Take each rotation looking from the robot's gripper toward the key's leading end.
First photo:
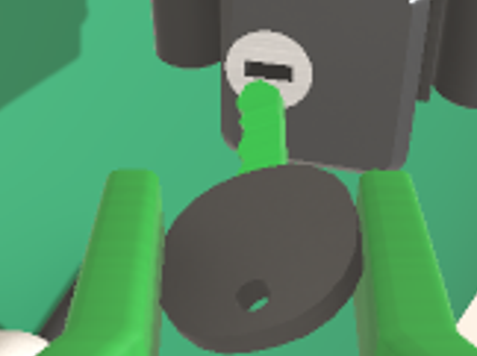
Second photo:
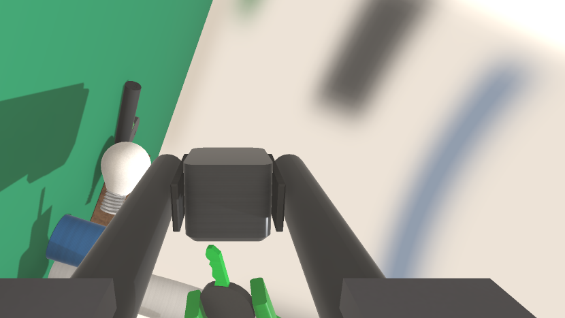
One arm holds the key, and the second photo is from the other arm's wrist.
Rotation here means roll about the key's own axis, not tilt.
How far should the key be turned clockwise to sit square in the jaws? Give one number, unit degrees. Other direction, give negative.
21.6

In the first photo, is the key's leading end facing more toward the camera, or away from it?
Away

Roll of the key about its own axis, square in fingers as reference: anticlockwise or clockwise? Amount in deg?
Anticlockwise, 21.6 degrees
